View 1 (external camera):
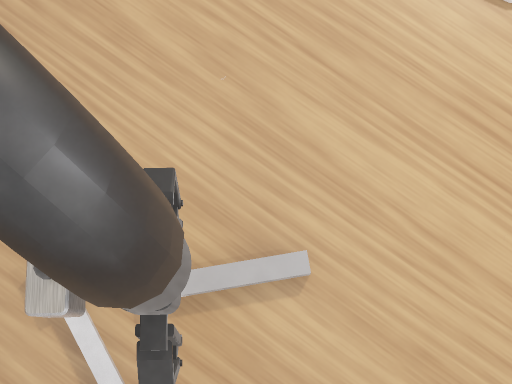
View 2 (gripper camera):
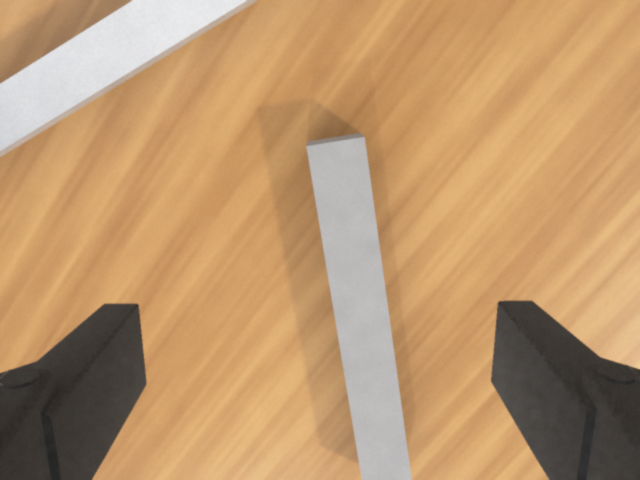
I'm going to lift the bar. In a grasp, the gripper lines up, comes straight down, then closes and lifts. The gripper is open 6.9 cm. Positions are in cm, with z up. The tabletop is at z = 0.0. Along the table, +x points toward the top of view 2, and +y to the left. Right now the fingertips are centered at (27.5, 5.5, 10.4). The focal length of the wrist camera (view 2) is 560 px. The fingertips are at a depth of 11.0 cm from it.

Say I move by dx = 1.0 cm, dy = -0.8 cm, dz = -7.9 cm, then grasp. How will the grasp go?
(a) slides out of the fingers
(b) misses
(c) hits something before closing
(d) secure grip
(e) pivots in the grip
b

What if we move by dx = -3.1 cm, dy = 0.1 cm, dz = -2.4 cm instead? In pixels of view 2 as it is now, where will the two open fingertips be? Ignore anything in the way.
(177, 413) and (450, 411)

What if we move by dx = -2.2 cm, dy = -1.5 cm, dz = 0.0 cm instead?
(223, 443) and (555, 441)

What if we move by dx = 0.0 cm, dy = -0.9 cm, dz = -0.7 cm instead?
(194, 330) and (525, 327)
